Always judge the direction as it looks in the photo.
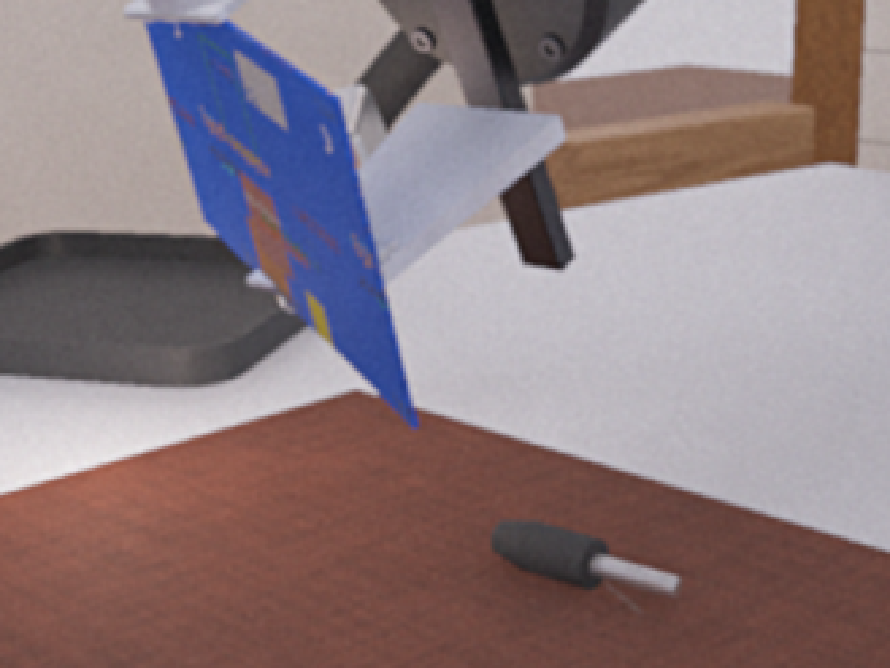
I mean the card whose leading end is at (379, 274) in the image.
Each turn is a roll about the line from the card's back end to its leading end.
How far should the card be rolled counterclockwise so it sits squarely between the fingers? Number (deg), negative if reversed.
7

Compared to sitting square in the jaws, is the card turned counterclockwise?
no
